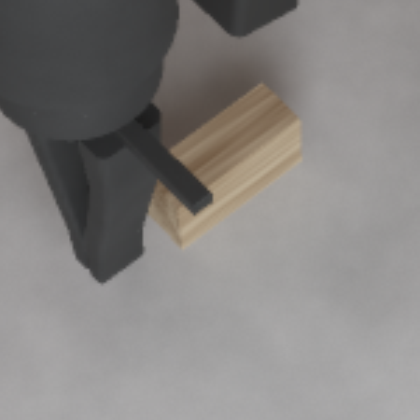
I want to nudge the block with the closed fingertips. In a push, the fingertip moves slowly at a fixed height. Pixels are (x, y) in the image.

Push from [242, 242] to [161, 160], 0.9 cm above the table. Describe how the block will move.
It slides, and turns clockwise by about 60° (seen from above).
